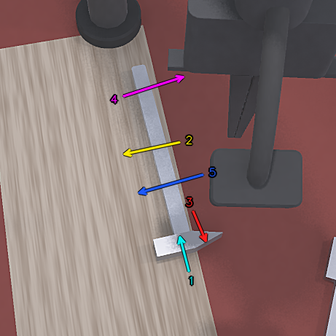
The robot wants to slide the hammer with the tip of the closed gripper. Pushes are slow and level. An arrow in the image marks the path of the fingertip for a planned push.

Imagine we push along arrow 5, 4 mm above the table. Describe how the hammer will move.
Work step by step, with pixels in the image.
The push goes from (202, 174) to (139, 192).
In the image, it goes mostly left.
The center of mass is at (178, 227).
The push's line passes above the center of mass.
Pushing left, above the center of mass, turns it counterclockwise.
Answer: It slides, and turns counterclockwise by about 35° (seen from above).
